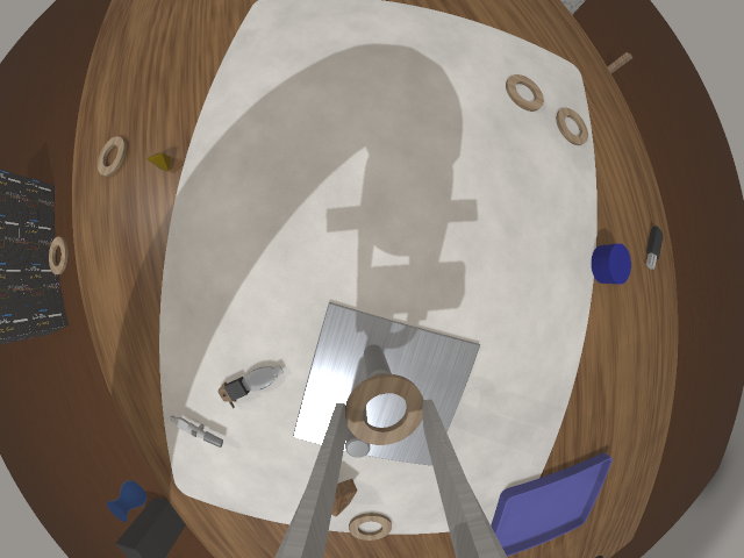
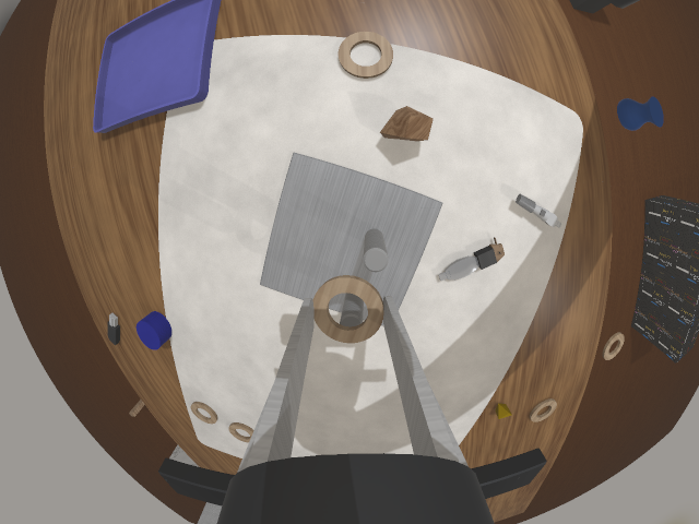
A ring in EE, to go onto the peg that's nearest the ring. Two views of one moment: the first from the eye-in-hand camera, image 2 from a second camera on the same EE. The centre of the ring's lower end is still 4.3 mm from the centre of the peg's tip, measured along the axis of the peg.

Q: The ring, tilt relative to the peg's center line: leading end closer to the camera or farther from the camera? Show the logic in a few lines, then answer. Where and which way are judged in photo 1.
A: If it were straight, the ring would be seen about 27° from end-on
It's seen about 31° from end-on
Its back end leans 31 - 27 = 4° farther from the camera, so its leading end points closer to the camera
Final answer: closer

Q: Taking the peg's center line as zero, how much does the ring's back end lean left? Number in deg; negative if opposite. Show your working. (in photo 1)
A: Leading end at (384, 409)
10 mm back along its center line: (388, 418)
If it were straight, that would be at (386, 417)
The difference has a component of 1.6 px right
At about 2.03 px/mm, that's 1.6 / 2.03 = 0.8 mm
Its back end leans asin(0.8 / 10) = 5° that way, so its leading end points left
Final answer: -5

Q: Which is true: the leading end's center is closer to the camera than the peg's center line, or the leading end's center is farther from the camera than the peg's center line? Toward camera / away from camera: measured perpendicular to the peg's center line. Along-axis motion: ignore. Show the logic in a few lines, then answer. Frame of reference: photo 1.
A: Photo 1: leading end at (384, 409), peg at (380, 383)
Photo 2: leading end at (348, 308), peg at (351, 324)
Let g be the gap along the axis, d the offset away from photo 1's camera, and s the offset to the right in photo 1
s ≈ -1.4 mm
In photo 1 it looks 14.1 mm out along the axis: 0.38 g + 0.93 d + 0.01 s = 14.1
In photo 2 it looks -9.1 mm out along the axis: 0.52 g - 0.82 d + 0.25 s = -9.1
Solving: g = 4.3 mm, d = 13.4 mm
Final answer: farther
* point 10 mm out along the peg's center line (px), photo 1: (382, 390)
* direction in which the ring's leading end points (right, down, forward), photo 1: [-0.15, -0.07, 0.99]
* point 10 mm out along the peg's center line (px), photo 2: (349, 333)
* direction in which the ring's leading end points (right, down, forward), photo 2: [0.16, -0.26, 0.95]
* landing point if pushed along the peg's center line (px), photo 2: (349, 305)
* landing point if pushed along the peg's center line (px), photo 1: (383, 405)

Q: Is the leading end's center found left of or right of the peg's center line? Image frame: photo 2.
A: left

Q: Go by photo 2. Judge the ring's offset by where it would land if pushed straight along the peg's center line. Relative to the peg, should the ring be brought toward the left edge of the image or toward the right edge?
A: It should be brought toward the right edge.
